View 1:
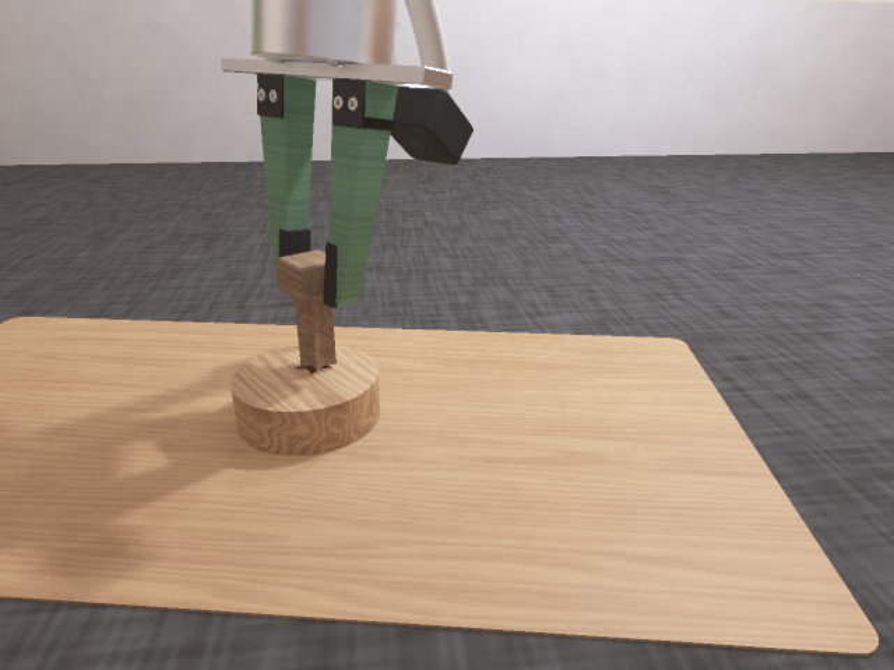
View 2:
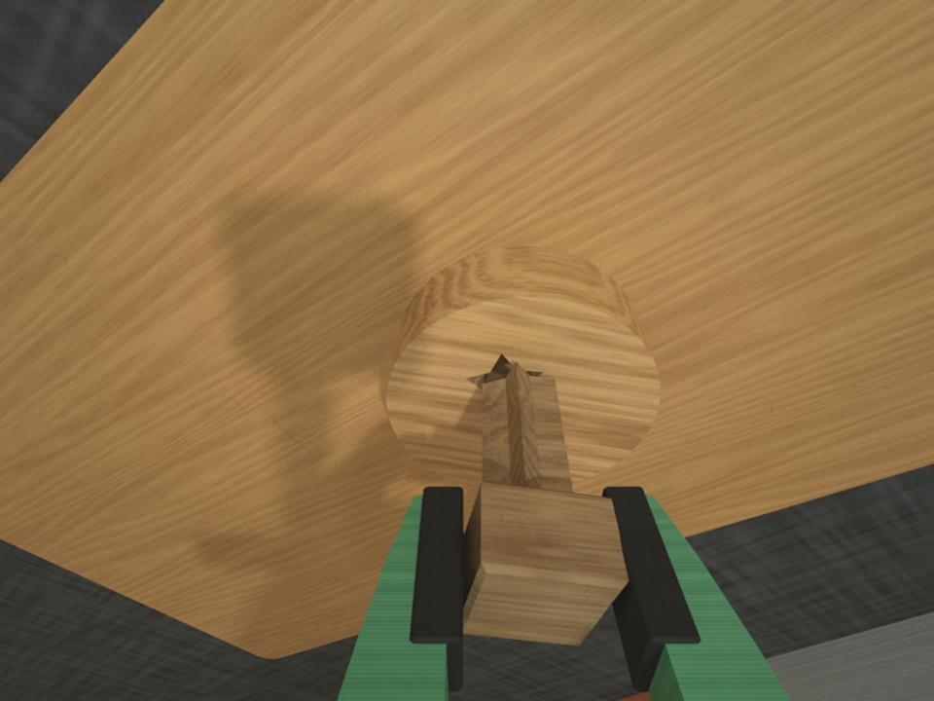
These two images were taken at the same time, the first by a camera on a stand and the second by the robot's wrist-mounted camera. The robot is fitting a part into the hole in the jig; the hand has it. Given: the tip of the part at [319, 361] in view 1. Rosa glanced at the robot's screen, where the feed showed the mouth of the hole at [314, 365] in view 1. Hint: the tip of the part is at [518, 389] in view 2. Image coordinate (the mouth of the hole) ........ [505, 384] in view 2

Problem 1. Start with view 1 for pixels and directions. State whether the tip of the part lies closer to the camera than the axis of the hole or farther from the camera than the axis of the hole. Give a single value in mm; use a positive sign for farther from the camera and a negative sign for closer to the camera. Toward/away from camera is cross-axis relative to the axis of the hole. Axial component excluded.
-2.0
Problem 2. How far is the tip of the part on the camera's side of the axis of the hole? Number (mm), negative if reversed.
2.0
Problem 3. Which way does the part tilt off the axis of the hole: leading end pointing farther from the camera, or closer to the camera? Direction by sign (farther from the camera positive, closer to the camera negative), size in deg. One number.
0
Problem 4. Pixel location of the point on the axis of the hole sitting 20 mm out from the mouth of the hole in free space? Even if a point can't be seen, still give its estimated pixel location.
[310, 327]
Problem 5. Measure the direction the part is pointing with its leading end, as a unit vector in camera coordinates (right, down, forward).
[-0.01, 0.91, 0.40]
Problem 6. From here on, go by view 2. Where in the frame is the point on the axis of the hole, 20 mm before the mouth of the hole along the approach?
[508, 449]
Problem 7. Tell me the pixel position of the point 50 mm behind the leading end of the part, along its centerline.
[536, 603]
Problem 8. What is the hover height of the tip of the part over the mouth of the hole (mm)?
2.4 mm
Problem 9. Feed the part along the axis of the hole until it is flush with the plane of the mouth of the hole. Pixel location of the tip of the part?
[518, 382]
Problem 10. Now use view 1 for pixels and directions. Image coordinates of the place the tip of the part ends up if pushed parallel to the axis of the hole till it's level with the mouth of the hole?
[319, 366]
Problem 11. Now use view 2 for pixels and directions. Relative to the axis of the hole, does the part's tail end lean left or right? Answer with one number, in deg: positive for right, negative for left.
0
